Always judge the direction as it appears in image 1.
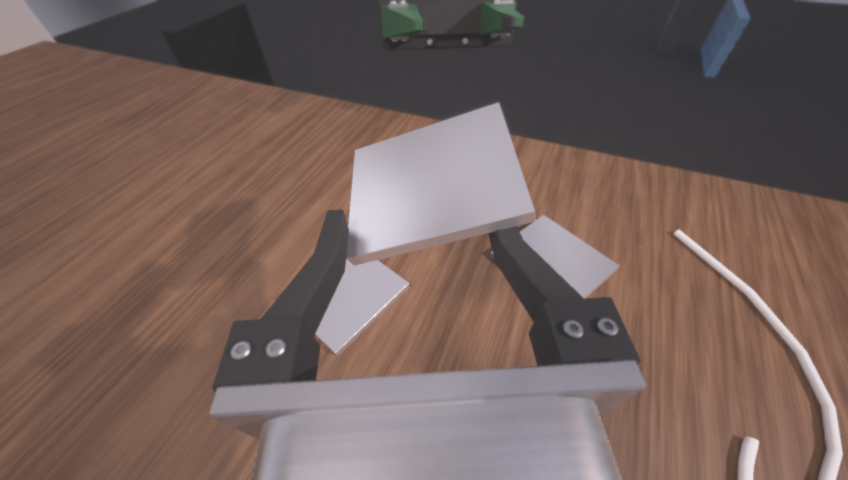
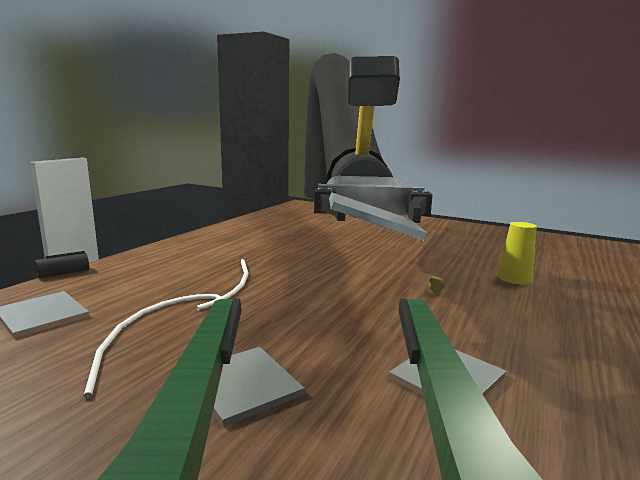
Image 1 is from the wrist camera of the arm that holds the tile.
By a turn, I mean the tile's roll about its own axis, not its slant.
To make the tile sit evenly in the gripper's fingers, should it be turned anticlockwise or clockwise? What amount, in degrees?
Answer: 17 degrees clockwise

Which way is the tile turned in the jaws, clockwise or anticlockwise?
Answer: Anticlockwise
